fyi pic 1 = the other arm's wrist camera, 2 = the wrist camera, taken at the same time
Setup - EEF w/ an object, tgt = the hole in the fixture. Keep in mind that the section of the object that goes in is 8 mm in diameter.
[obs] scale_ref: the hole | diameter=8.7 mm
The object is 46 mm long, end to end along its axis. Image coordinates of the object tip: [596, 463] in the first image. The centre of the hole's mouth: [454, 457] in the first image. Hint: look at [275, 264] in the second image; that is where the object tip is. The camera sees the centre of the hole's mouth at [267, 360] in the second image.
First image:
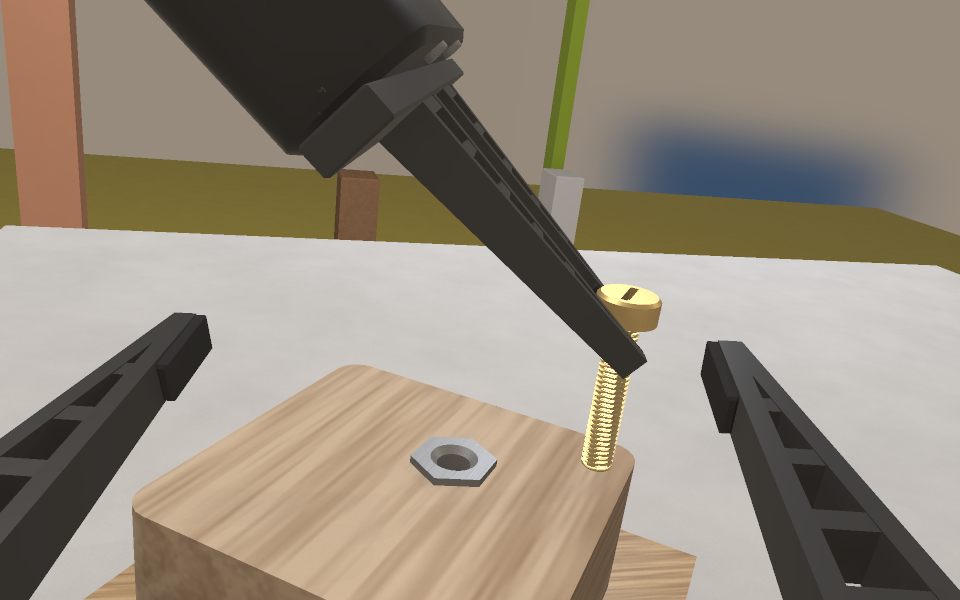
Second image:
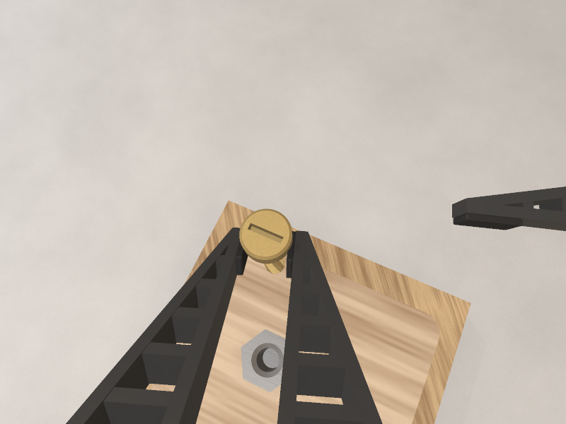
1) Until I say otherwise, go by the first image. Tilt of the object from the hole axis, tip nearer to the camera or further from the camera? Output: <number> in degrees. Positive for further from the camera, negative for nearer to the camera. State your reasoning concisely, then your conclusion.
If it were straight, the object would be seen about 60° from end-on
It's seen about 59° from end-on
Its tail end leans 60 - 59 = 1° nearer to the camera, so its tip points further from the camera
So: 1

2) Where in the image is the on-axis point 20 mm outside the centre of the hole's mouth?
[463, 387]

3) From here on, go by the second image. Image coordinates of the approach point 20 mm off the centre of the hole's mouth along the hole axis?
[262, 362]

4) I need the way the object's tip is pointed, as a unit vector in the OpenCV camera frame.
[0.04, 0.32, 0.95]

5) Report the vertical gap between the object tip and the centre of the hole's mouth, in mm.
3.9 mm

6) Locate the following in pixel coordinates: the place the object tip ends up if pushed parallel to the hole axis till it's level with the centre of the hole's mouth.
[275, 266]

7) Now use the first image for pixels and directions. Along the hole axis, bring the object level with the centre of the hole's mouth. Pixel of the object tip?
[593, 477]

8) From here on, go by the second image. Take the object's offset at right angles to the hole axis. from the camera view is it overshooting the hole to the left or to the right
to the right

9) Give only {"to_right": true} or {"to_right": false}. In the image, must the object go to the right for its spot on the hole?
{"to_right": false}
